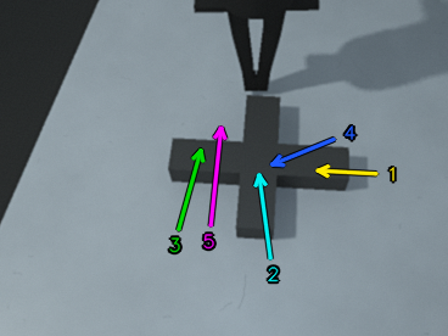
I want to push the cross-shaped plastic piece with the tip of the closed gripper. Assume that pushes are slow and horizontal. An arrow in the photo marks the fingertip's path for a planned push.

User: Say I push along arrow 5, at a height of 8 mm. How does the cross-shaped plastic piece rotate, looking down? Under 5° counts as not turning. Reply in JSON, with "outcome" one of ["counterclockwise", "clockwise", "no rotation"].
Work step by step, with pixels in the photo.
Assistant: The push goes from (210, 225) to (221, 128).
In the photo, it goes mostly up.
The center of mass is at (259, 164).
The push's line passes left of the center of mass.
Pushing up, left of the center of mass, turns it clockwise.
Answer: {"outcome": "clockwise"}
